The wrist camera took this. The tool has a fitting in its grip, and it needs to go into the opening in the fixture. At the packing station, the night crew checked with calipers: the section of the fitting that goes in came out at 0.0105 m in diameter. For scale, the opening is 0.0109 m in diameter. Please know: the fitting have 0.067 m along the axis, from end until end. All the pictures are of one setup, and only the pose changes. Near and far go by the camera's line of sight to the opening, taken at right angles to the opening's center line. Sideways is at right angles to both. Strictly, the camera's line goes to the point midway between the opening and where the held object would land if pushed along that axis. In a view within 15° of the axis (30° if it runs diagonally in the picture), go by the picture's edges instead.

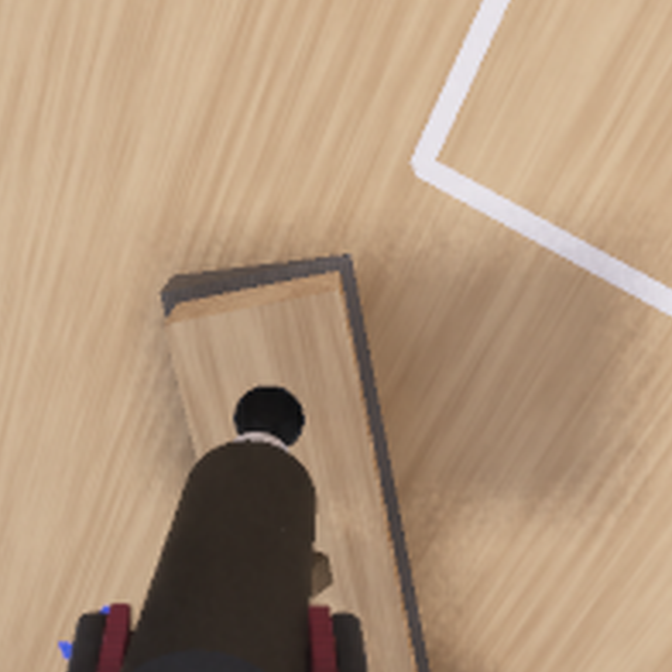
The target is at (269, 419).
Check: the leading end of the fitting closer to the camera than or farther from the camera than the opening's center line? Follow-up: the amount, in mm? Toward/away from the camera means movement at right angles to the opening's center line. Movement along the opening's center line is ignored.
closer, 2.3 mm
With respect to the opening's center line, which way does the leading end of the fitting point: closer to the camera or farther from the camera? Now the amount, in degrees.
0°
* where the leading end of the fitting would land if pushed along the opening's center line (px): (269, 405)
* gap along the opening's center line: 27.8 mm

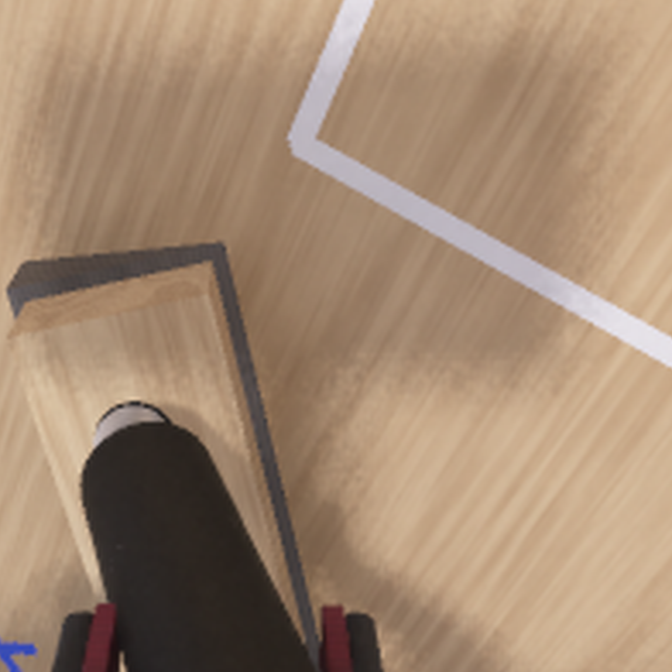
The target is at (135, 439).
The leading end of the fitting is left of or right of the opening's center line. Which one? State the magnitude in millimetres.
left, 0.6 mm
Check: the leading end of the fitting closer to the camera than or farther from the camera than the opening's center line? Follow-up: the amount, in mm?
closer, 2.6 mm
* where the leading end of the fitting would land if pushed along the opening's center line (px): (134, 422)
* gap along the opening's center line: 5.5 mm

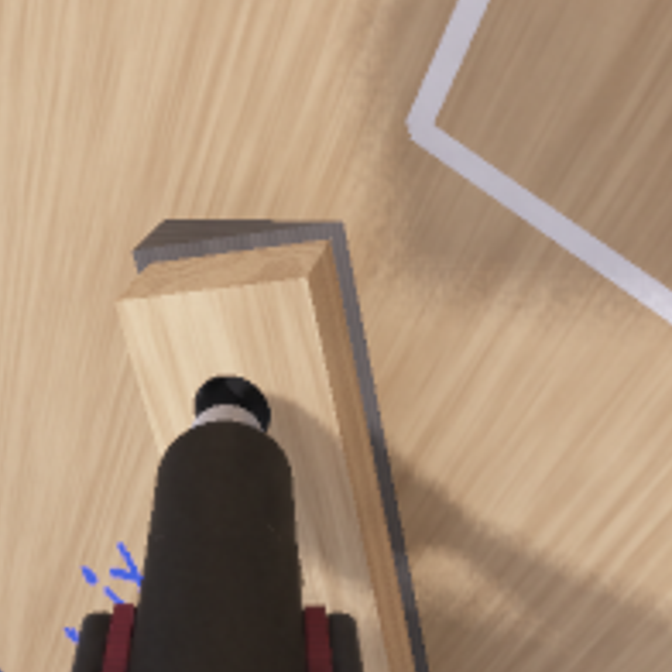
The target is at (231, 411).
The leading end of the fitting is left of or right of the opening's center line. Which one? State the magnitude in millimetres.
right, 1.2 mm
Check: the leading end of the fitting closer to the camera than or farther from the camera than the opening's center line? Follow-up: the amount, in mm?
closer, 0.8 mm
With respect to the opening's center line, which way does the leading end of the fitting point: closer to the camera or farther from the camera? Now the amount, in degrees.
farther, 11°
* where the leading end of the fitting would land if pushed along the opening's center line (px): (241, 411)
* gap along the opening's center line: 7.9 mm

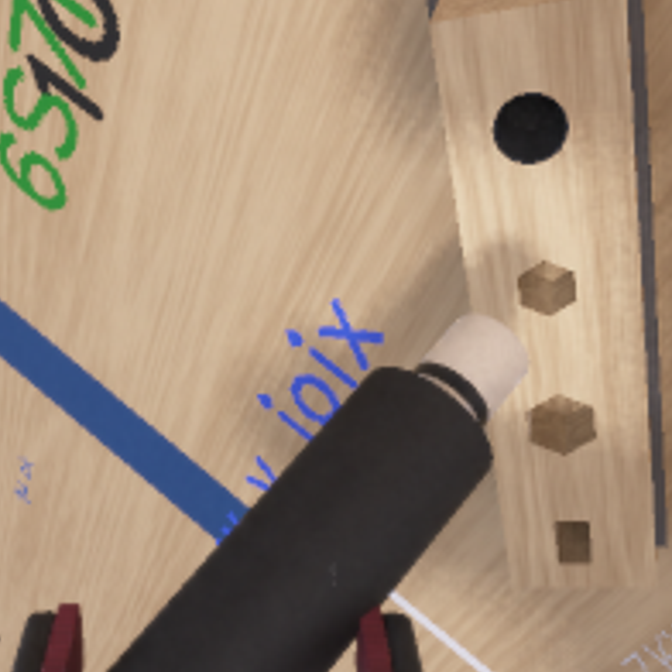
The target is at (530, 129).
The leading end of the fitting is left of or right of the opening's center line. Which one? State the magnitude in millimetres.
left, 0.6 mm
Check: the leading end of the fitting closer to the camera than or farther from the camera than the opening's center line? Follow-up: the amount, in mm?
farther, 2.1 mm
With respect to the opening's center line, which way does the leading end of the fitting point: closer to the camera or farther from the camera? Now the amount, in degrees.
closer, 23°
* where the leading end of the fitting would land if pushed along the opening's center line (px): (524, 141)
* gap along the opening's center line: 63.4 mm

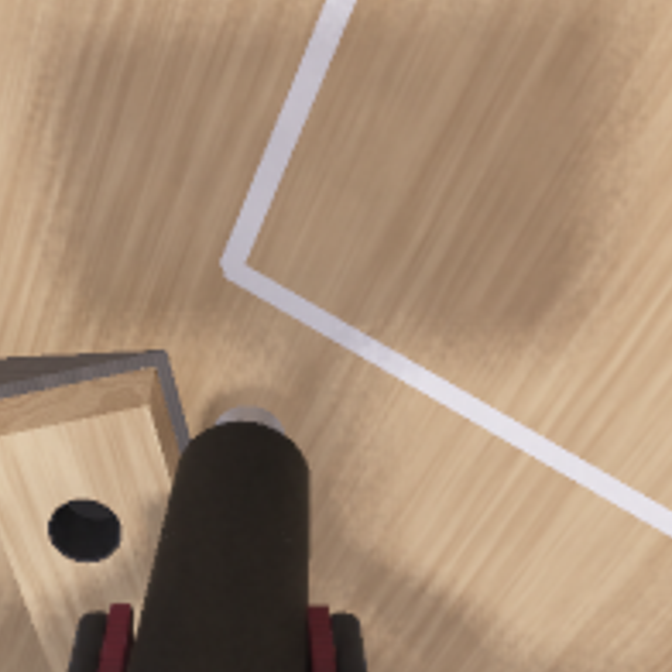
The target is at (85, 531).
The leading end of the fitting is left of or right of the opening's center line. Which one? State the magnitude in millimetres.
right, 22.2 mm
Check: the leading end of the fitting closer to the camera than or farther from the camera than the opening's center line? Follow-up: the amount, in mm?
closer, 25.9 mm
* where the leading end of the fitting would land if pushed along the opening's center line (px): (248, 403)
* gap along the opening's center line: 12.0 mm

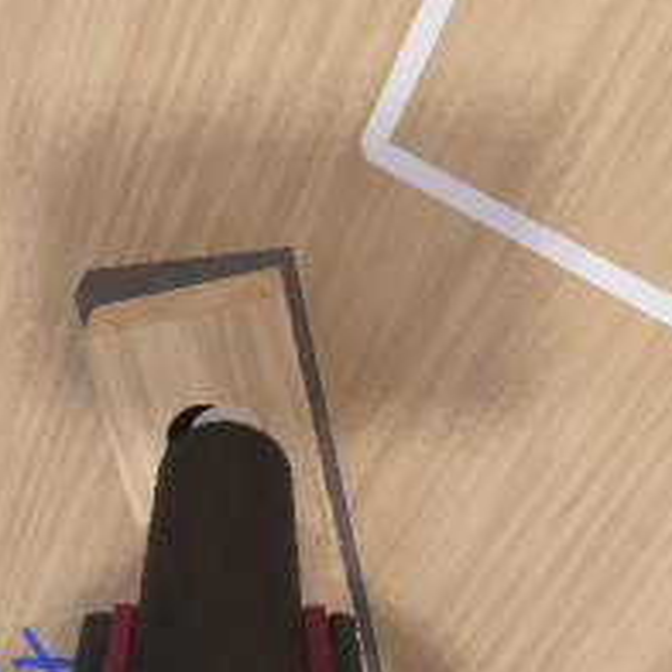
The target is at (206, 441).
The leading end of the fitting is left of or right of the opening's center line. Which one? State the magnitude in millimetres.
right, 2.8 mm
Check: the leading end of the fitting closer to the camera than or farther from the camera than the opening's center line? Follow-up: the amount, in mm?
closer, 2.8 mm
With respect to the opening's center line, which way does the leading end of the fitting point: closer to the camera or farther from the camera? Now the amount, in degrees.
closer, 2°
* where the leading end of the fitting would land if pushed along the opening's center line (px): (226, 425)
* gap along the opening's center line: 4.4 mm

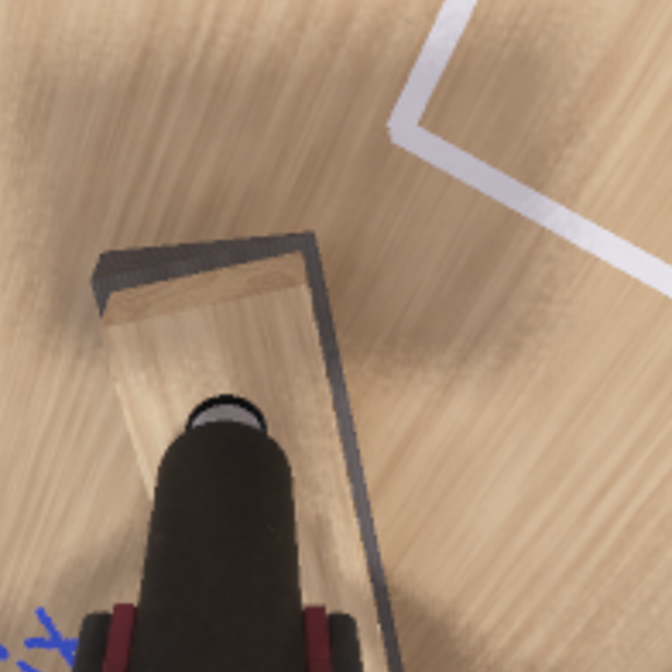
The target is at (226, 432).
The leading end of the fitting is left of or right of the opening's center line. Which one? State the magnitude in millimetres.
0.0 mm
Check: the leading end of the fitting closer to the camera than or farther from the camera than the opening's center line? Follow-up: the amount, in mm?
0.0 mm
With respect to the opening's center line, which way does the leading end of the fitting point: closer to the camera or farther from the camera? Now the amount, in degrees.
0°
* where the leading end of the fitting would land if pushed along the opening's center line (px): (226, 432)
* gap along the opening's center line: 1.5 mm

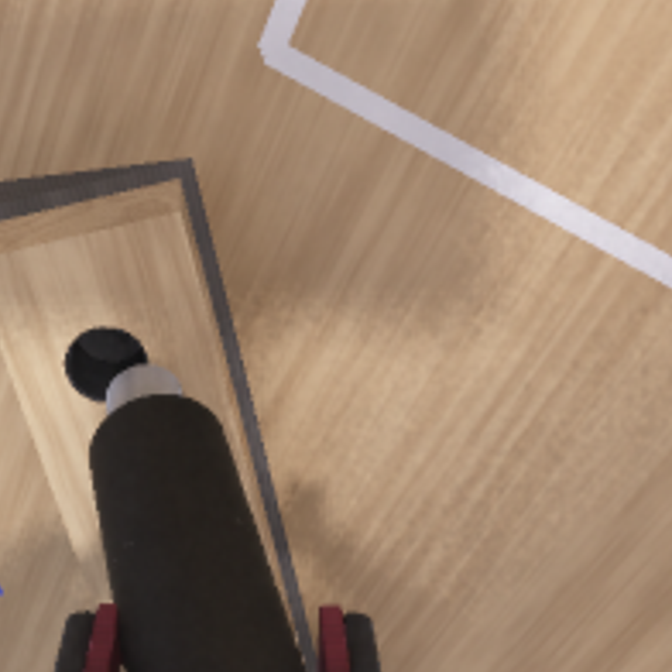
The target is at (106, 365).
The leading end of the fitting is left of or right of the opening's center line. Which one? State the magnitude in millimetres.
right, 5.4 mm
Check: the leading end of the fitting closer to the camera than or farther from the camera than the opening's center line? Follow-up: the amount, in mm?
farther, 1.3 mm
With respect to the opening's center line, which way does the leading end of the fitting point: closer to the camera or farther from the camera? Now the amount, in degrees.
closer, 6°
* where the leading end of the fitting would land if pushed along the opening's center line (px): (144, 377)
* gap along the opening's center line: 5.8 mm
